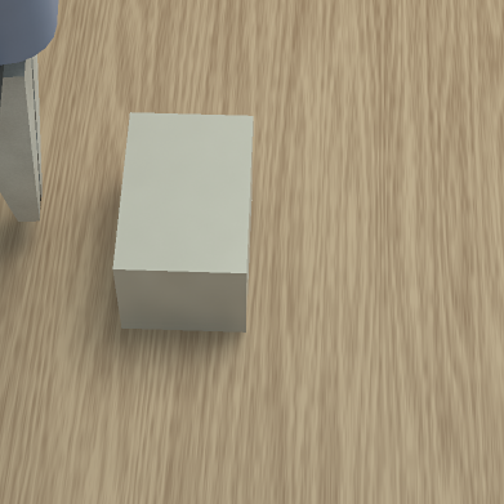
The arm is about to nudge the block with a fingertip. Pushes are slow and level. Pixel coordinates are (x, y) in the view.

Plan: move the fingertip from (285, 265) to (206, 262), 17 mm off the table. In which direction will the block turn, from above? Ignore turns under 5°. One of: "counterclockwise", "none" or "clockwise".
clockwise
